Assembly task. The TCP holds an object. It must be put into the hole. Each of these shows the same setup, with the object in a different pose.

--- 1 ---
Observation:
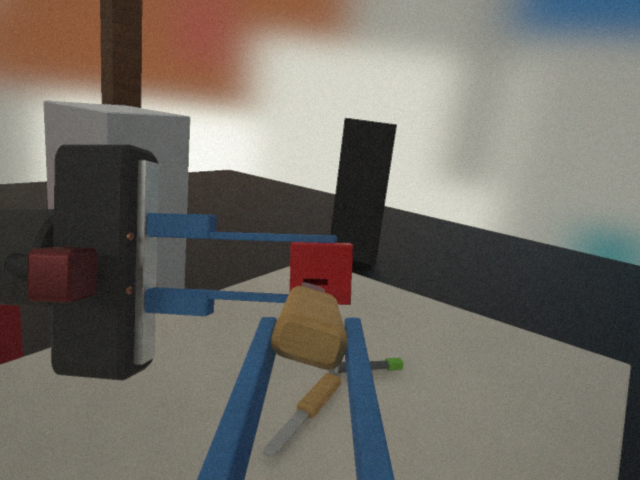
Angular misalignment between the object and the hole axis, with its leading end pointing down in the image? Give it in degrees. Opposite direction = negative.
0
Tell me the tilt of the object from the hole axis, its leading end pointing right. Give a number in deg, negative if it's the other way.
-1
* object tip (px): (313, 285)
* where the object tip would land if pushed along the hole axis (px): (313, 281)

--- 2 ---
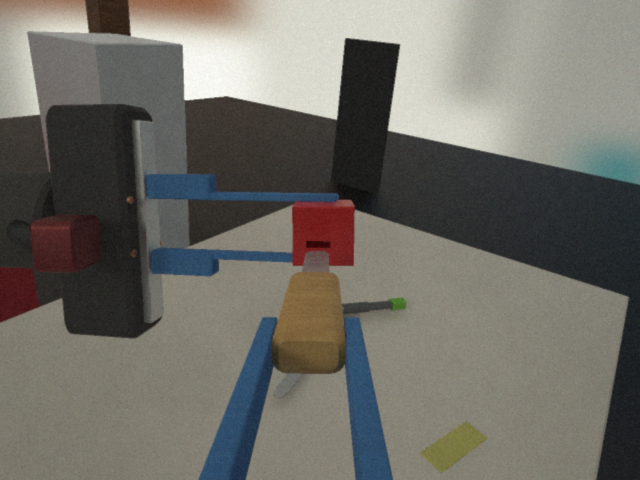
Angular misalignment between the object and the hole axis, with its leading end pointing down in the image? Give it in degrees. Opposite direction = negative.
0
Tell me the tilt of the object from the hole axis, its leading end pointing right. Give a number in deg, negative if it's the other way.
0
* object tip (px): (317, 251)
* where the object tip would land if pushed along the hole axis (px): (318, 244)
